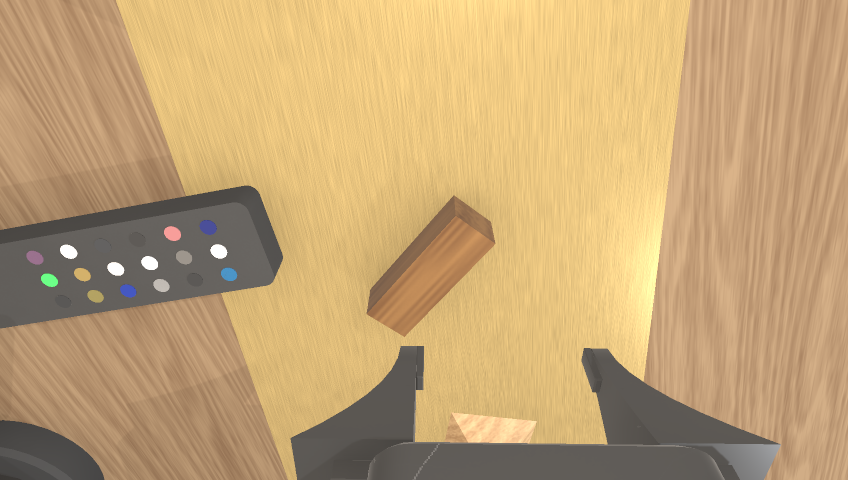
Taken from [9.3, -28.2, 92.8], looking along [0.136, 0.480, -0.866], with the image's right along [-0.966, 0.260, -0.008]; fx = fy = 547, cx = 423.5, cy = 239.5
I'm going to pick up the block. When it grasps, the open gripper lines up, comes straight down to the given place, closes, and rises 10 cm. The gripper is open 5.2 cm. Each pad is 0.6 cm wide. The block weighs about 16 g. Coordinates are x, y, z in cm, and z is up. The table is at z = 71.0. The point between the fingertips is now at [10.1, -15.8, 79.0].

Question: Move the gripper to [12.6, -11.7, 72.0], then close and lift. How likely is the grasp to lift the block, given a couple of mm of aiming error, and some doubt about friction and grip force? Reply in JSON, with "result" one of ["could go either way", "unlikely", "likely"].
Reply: {"result": "unlikely"}
